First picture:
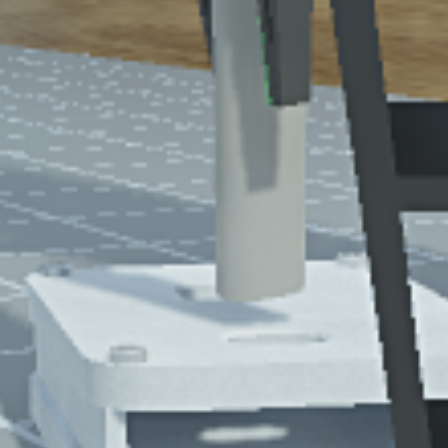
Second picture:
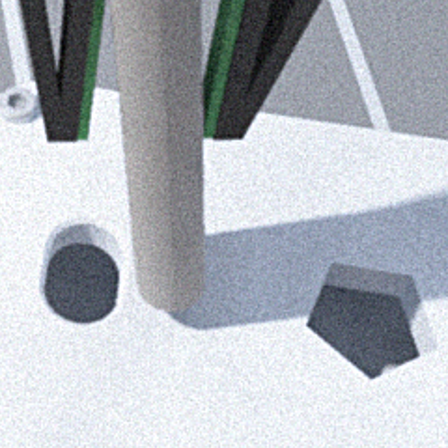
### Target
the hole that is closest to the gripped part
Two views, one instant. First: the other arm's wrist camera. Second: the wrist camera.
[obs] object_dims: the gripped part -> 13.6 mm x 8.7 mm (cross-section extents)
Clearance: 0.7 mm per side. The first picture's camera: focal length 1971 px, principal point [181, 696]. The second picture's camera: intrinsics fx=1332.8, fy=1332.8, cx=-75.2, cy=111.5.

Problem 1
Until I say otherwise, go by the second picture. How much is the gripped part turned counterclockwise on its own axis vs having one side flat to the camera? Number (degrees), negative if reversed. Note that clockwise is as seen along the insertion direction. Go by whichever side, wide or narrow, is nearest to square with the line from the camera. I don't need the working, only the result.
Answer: 4
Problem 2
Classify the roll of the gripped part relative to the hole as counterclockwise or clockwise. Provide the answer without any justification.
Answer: counterclockwise
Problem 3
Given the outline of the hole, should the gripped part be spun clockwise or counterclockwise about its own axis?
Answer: clockwise
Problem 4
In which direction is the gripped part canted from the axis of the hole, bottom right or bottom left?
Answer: right
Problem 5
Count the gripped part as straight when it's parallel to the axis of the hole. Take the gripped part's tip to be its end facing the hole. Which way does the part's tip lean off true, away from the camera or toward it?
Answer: Toward
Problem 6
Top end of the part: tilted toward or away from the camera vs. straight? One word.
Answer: away
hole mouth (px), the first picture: [276, 336]
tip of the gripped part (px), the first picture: [260, 289]
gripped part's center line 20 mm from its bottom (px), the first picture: [260, 155]
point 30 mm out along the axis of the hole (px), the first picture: [280, 121]
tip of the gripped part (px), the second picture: [168, 265]
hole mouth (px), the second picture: [84, 270]
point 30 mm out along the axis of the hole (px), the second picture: [107, 148]
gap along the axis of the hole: 5.0 mm
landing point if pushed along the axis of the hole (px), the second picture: [163, 283]
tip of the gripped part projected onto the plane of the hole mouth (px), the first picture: [259, 323]
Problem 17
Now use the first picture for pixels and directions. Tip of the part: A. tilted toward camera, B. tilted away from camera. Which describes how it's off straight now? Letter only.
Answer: B
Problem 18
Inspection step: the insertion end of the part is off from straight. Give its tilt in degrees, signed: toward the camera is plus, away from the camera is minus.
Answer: -10°
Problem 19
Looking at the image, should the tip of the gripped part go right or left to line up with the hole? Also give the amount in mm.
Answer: right, 2.5 mm
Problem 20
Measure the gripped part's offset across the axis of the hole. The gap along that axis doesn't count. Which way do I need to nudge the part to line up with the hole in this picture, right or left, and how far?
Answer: Right, 2.5 mm
